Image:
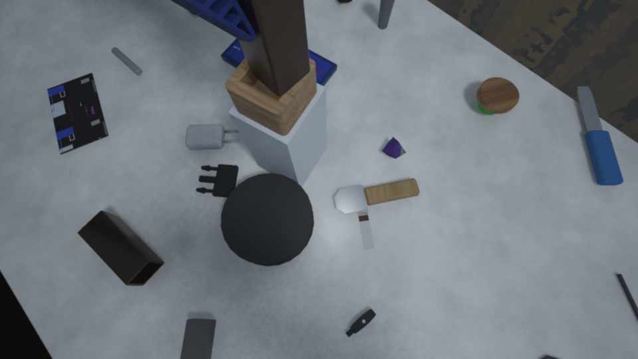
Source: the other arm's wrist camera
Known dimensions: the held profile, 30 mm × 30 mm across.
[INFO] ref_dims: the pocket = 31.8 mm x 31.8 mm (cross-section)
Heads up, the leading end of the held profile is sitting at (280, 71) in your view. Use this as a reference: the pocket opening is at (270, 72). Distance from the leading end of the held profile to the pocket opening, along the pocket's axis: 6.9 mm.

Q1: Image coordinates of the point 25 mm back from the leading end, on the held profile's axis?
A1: (274, 44)

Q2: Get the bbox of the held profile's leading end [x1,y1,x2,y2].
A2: [249, 45, 311, 98]

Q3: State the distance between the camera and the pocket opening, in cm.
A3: 24.0 cm

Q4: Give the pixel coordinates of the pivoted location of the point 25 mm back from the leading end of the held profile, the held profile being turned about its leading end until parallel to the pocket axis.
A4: (274, 44)

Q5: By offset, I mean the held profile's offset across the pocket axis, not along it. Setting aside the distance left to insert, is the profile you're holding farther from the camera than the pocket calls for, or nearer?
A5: Nearer

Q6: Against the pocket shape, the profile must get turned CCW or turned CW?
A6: CCW

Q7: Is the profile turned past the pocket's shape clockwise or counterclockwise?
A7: clockwise

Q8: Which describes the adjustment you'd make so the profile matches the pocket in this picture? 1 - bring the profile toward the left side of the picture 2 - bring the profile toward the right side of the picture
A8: 1
